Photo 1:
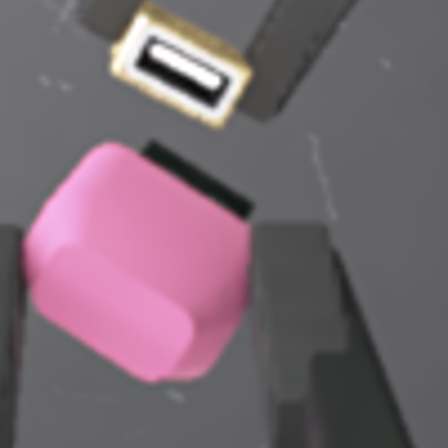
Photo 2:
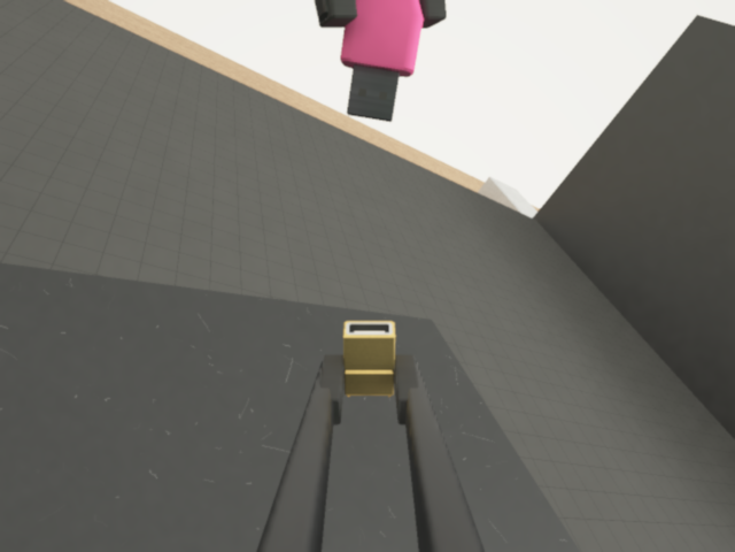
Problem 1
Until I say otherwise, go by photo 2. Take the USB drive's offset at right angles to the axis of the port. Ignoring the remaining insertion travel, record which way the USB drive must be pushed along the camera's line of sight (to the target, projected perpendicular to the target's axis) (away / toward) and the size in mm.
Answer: Toward, 3 mm

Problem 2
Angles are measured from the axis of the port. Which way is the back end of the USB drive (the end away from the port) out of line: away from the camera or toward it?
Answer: Away from the camera

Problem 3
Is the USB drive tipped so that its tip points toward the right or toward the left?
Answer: Its tip points toward the left.
